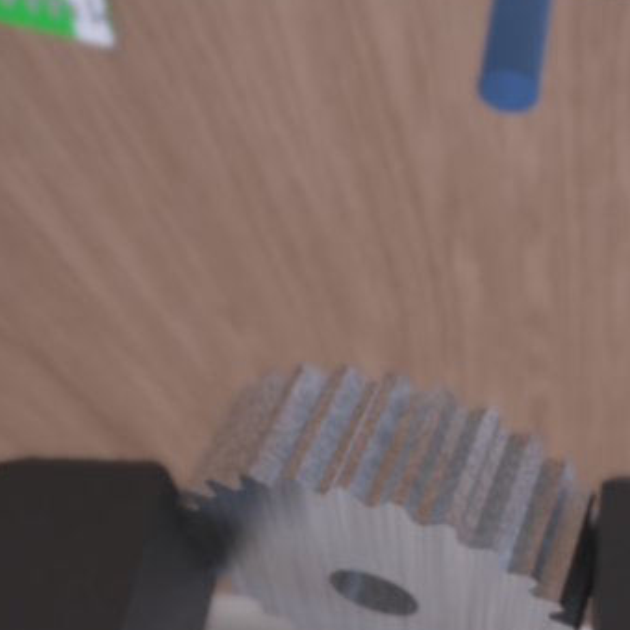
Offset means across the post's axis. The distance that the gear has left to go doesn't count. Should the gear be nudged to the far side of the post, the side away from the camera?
Yes

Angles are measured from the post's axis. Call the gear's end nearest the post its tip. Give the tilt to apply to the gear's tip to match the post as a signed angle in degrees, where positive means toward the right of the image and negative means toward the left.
-11.3°

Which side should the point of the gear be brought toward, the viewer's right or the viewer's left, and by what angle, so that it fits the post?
The viewer's left, 11.3°

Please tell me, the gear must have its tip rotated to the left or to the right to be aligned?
To the left.

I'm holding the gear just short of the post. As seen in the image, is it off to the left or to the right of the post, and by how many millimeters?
To the left, 3 mm

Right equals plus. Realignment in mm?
3 mm

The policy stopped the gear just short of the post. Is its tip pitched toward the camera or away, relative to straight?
Its tip is pitched away from the camera.

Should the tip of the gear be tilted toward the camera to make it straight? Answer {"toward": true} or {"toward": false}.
{"toward": true}

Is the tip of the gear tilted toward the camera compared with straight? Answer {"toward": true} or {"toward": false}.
{"toward": false}
